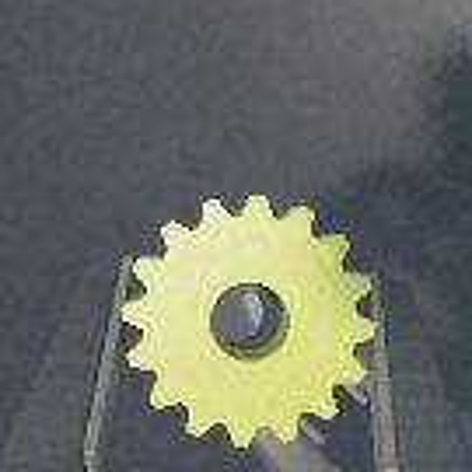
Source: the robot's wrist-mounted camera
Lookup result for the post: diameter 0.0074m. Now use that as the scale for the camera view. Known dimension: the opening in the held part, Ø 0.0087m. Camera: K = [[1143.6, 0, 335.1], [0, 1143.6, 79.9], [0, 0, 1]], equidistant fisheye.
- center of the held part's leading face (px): [245, 313]
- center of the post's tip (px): [231, 311]
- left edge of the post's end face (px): [201, 311]
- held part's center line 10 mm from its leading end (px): [249, 321]
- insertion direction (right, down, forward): [-0.08, 0.19, 0.98]
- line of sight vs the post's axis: 1°
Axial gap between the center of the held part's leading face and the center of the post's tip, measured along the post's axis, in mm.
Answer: Hard to tell from nearly end-on: about 0 to 13 mm. A side view would help.
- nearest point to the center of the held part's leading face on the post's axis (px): [230, 312]
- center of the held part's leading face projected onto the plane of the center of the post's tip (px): [246, 312]
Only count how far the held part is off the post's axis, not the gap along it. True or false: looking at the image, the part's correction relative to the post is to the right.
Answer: False
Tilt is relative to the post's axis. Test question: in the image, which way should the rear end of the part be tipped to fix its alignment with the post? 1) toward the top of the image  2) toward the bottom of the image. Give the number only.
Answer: 1
